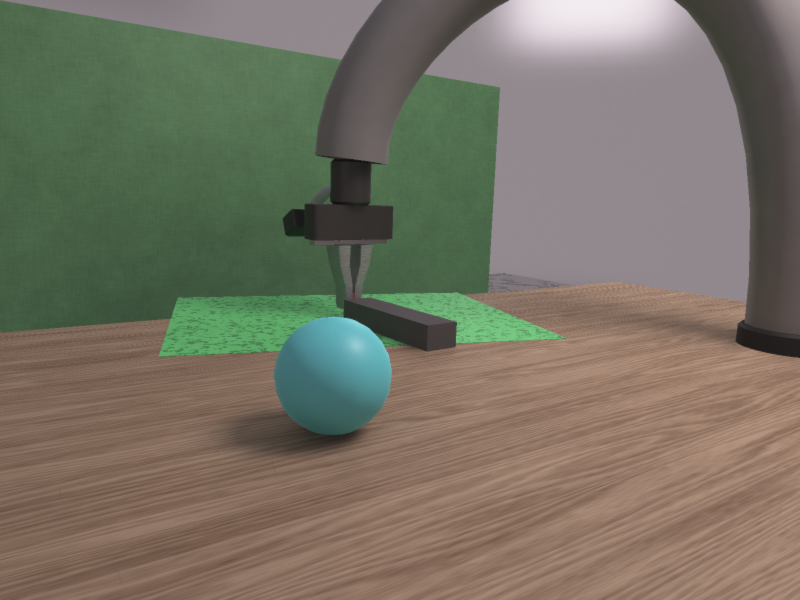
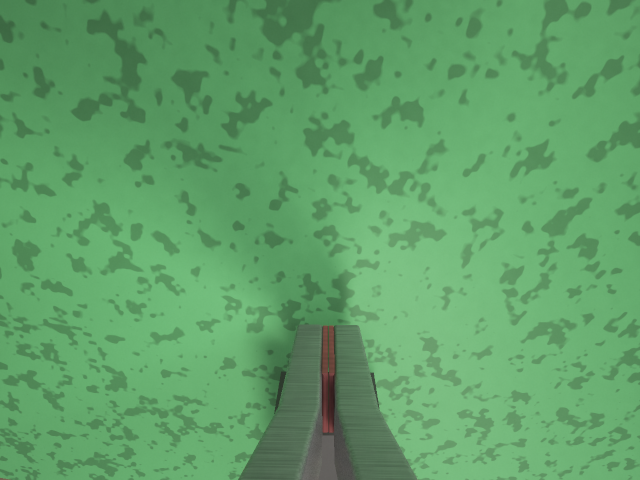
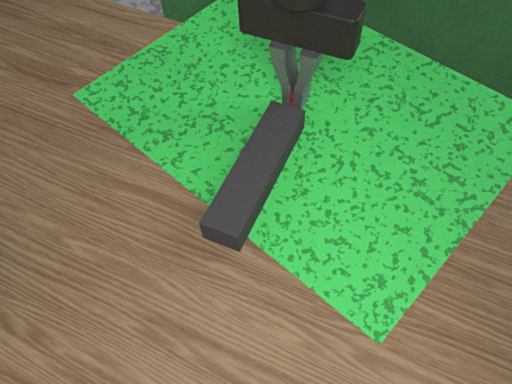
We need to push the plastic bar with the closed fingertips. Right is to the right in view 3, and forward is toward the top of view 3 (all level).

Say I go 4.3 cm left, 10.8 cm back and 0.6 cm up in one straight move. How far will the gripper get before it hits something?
About 0.9 cm
